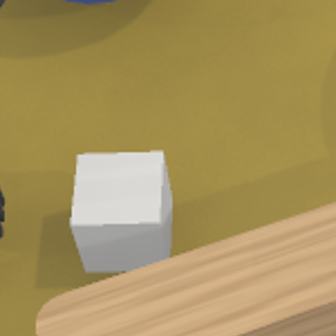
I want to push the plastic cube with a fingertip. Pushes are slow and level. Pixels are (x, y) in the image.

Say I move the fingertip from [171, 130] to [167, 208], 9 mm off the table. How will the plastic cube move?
It slides, and turns clockwise by about 40° (seen from above).
